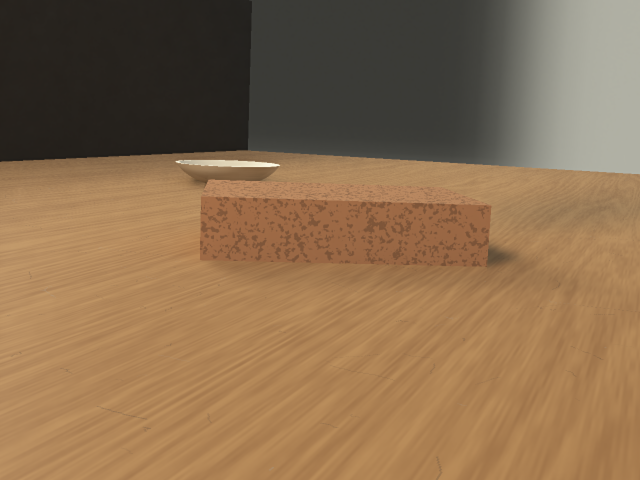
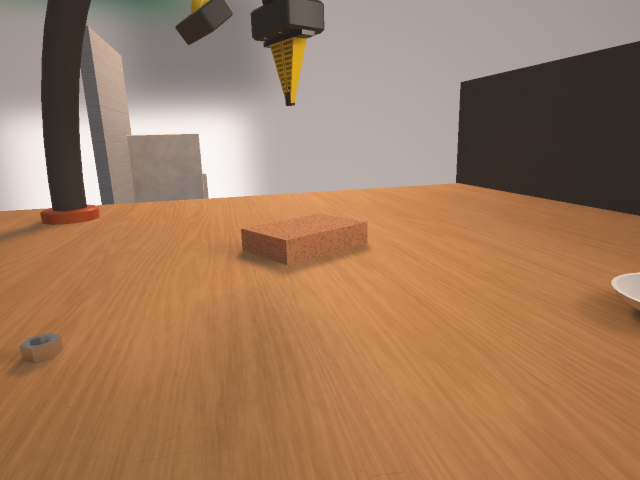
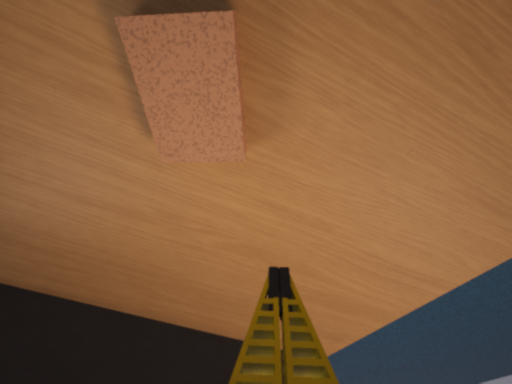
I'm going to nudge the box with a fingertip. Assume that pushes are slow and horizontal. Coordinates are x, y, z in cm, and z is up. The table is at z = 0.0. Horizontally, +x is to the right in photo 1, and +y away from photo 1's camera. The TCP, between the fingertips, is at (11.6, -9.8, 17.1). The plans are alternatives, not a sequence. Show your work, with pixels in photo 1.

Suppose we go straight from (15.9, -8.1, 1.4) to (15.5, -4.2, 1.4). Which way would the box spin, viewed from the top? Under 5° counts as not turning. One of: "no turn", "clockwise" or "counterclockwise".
Center of mass: (335, 219)
Path: (353, 238) to (341, 225)
The line of the push goes through the center of mass.
That leaves almost no lever to turn it.
Answer: no turn

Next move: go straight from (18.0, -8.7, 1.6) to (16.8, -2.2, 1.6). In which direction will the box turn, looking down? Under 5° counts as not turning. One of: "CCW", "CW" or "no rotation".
Center of mass: (335, 219)
Path: (406, 236) to (368, 216)
Looking along the push, its line passes 1.5 cm right of the center of mass.
Pushing on the right turns it counterclockwise.
Answer: CCW

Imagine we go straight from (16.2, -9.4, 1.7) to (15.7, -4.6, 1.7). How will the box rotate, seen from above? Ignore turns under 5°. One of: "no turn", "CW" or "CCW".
Center of mass: (335, 219)
Path: (363, 236) to (347, 220)
Looking along the push, its line passes 0.2 cm right of the center of mass.
That leaves almost no lever to turn it.
Answer: no turn
